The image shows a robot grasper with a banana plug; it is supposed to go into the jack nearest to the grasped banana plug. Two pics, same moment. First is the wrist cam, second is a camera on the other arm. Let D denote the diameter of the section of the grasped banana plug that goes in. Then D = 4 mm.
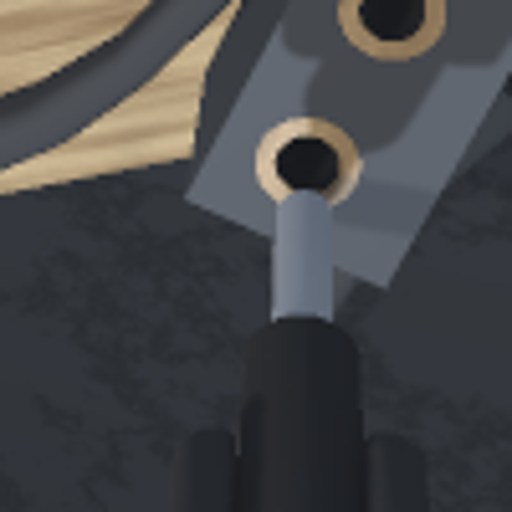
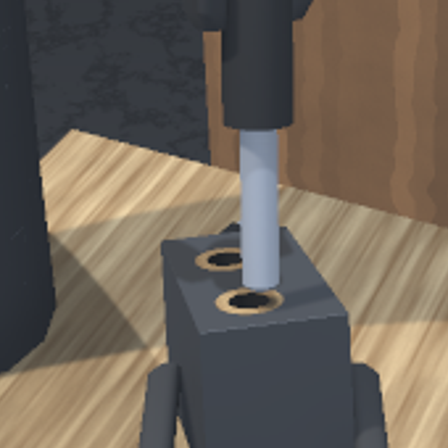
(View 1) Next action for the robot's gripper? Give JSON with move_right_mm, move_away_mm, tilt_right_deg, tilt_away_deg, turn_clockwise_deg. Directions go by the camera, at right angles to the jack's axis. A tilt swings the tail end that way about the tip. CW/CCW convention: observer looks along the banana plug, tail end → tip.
{"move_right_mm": -0.1, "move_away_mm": -2.4, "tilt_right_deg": -2, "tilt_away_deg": 0, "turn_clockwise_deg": 0}
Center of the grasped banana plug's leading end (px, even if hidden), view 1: (305, 210)
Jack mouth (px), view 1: (307, 164)
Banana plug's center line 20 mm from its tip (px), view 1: (301, 384)
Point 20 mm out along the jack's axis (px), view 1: (292, 330)
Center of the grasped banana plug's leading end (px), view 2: (260, 287)
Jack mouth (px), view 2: (249, 301)
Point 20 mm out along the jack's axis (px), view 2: (240, 121)
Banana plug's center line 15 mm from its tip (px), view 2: (258, 150)
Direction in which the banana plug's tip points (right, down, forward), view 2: [0.02, 1.00, 0.09]
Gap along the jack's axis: 2 mm
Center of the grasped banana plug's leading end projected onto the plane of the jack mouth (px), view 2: (261, 307)
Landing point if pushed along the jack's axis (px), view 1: (306, 193)
